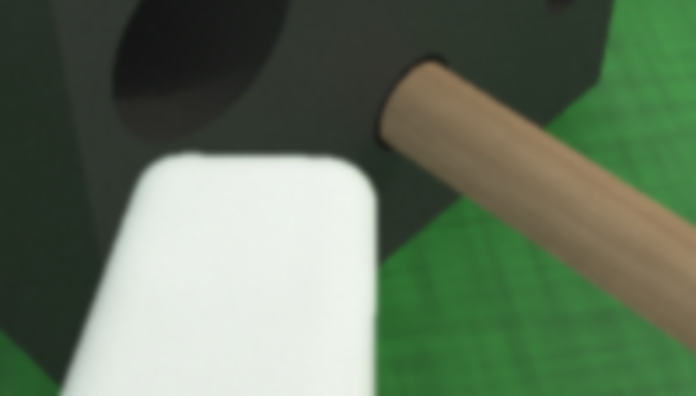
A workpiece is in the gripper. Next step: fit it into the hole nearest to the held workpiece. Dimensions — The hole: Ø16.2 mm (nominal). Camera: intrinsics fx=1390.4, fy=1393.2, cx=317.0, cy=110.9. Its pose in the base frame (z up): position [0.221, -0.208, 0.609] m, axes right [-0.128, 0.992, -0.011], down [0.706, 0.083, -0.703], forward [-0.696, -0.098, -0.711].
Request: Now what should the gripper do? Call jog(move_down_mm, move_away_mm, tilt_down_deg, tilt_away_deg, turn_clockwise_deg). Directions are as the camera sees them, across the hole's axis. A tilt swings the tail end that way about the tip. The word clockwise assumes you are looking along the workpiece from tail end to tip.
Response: jog(-0.1, 0.1, 0, 0, 0)
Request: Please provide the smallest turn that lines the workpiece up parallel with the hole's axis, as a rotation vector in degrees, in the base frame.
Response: [0, 0, 0]
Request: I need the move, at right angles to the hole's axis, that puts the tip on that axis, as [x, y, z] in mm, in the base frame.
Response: [-0.1, 0.1, 0.0]
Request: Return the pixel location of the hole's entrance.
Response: (412, 102)
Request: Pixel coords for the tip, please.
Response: (412, 103)
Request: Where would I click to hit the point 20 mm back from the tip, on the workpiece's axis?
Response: (519, 174)
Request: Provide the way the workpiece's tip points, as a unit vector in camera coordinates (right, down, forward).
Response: [-0.71, -0.49, 0.50]
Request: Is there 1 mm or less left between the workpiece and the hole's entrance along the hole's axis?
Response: yes
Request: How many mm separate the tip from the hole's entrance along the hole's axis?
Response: 0.2 mm
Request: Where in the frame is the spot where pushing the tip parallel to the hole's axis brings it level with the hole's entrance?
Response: (411, 103)
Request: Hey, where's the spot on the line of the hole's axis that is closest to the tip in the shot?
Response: (412, 103)
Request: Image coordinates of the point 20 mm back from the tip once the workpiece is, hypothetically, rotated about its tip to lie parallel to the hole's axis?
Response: (519, 174)
